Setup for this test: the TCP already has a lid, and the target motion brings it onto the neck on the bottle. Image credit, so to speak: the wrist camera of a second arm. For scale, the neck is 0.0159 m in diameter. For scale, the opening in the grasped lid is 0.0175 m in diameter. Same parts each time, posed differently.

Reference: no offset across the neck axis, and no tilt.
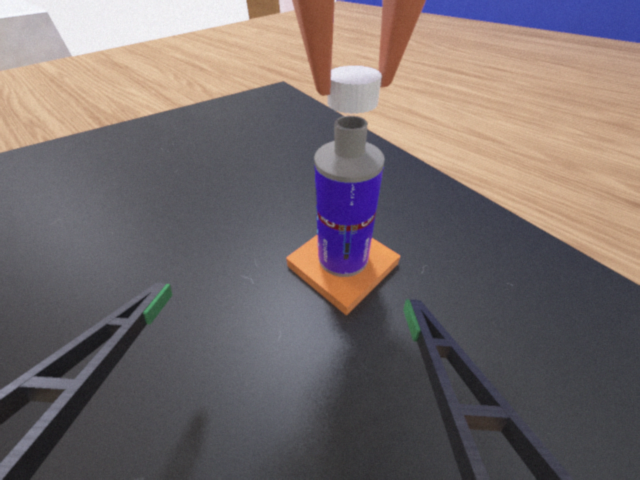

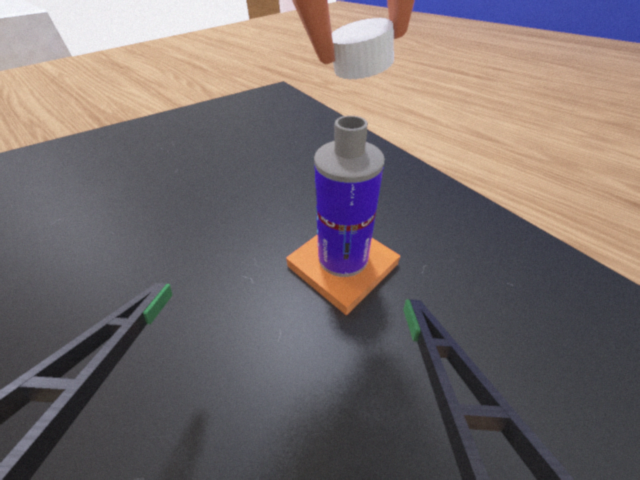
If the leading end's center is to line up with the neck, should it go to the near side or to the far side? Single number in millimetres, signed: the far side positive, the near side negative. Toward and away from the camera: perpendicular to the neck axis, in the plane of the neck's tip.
+8.6
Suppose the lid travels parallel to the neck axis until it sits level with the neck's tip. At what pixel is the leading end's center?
(358, 131)
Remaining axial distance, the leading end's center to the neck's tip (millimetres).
26.9 mm

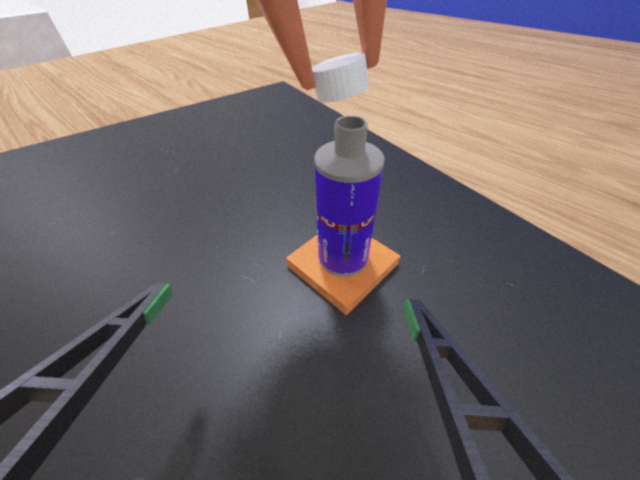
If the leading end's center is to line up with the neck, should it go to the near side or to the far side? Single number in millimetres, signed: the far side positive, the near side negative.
+2.4
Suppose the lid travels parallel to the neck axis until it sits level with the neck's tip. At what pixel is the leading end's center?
(341, 124)
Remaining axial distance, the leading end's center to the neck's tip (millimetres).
14.6 mm

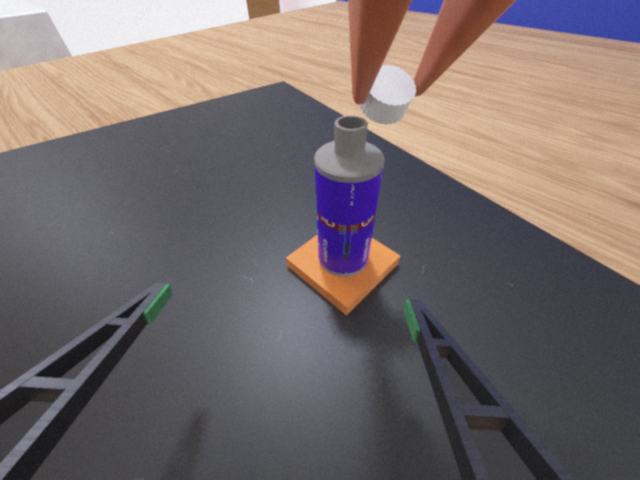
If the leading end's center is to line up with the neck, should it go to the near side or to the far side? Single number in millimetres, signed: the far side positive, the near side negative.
-7.3
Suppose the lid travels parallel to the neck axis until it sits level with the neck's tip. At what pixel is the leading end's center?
(380, 117)
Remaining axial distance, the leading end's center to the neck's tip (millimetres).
5.8 mm

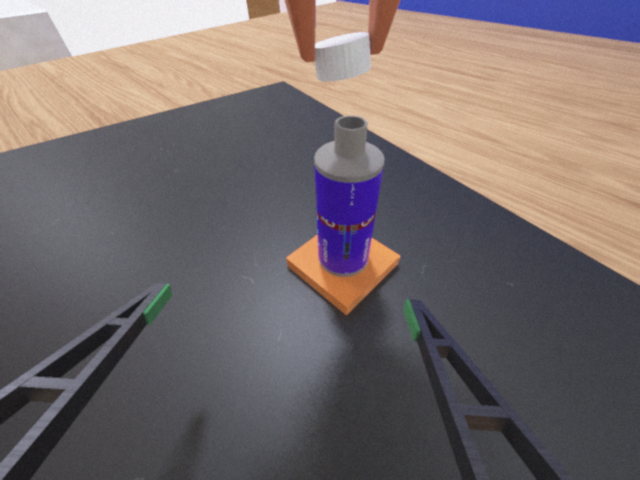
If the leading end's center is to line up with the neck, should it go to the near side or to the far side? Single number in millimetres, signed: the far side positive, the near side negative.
+0.4
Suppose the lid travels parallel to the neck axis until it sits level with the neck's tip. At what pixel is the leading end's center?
(341, 122)
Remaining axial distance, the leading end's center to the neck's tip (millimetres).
21.7 mm

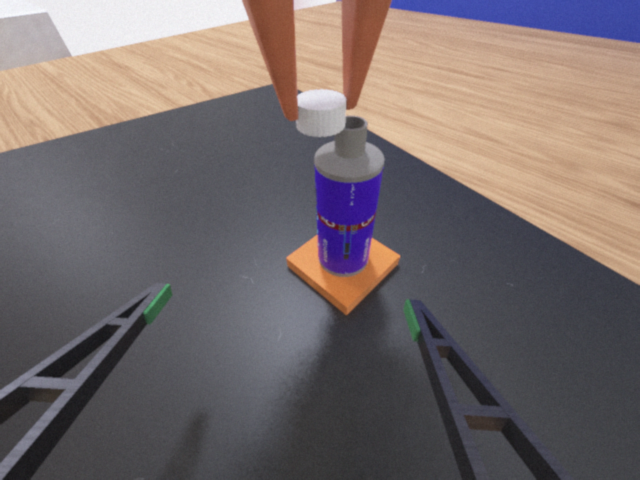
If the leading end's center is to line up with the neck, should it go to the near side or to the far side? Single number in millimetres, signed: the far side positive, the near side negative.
+3.2
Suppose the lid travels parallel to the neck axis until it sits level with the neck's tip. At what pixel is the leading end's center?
(320, 125)
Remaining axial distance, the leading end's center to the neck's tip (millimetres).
0.1 mm

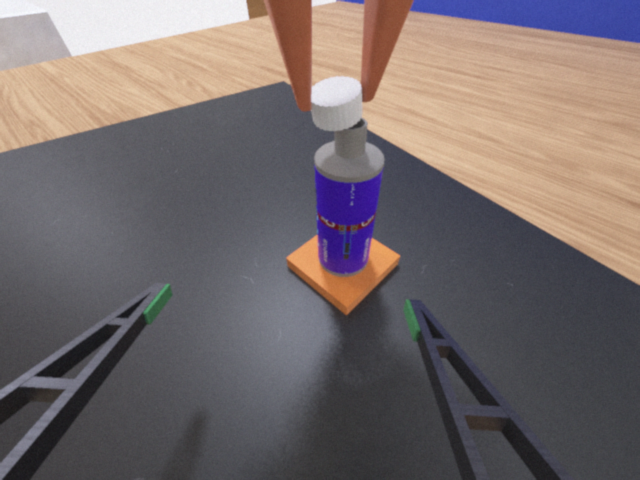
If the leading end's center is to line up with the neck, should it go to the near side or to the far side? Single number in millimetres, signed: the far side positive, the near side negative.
+2.8
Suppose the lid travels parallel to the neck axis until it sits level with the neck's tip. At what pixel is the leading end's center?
(337, 124)
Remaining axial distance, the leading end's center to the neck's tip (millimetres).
4.5 mm

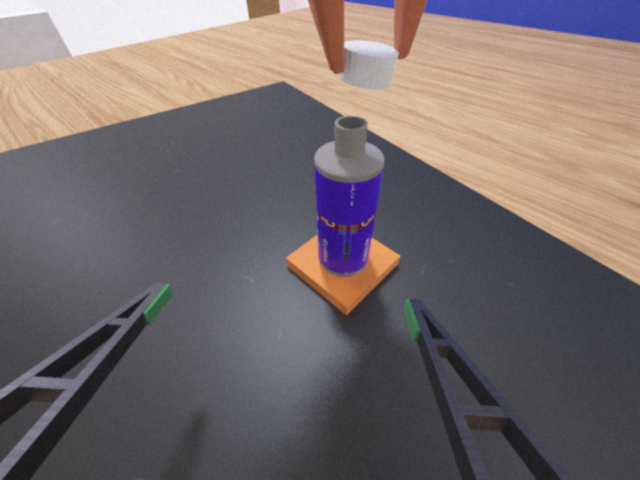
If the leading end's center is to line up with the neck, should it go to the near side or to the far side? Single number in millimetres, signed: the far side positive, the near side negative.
-2.2
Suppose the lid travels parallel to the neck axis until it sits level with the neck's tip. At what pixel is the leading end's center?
(361, 120)
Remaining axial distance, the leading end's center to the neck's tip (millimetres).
18.4 mm
